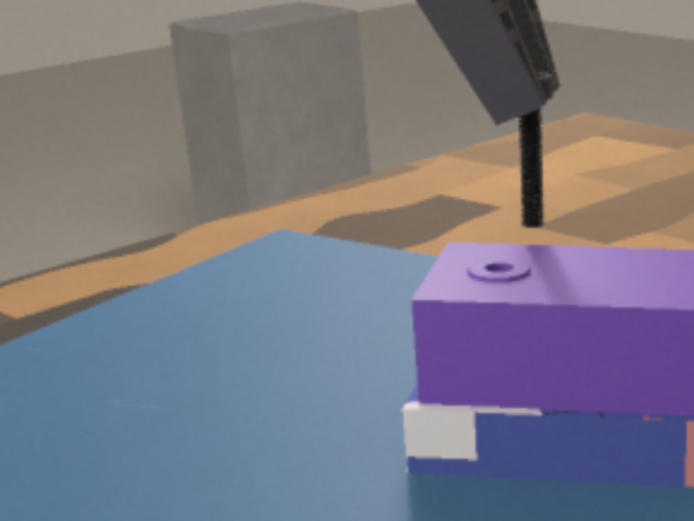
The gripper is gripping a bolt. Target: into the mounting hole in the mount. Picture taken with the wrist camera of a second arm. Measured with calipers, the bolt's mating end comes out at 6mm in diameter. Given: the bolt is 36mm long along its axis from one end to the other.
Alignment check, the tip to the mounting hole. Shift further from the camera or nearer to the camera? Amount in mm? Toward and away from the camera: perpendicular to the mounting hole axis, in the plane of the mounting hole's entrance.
28 mm nearer

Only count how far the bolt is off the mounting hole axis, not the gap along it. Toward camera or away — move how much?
28 mm toward the camera.
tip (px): (532, 225)
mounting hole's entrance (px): (499, 267)
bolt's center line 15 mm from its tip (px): (531, 165)
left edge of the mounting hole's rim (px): (484, 267)
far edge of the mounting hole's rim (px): (499, 262)
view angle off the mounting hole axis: 72°
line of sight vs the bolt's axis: 73°
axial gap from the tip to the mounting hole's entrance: 1 mm
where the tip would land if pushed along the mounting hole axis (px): (532, 230)
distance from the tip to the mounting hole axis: 30 mm
